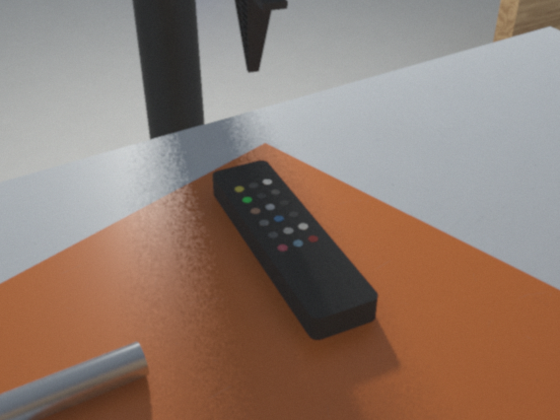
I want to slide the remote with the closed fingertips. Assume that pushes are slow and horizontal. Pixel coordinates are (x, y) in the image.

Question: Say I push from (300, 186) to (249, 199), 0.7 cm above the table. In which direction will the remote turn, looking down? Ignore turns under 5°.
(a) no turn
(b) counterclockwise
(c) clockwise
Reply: b

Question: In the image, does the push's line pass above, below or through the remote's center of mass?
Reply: Above it

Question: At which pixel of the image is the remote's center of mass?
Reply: (285, 238)

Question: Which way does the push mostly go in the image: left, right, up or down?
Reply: left
